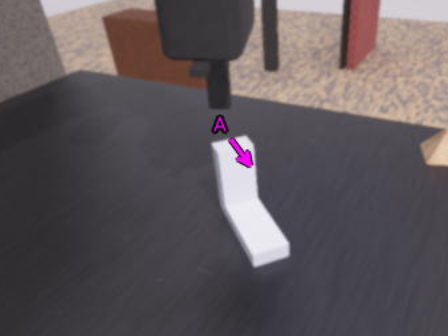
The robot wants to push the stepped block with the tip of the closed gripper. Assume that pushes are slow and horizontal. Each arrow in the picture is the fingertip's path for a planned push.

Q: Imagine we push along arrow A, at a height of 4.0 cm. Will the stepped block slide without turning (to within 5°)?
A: No
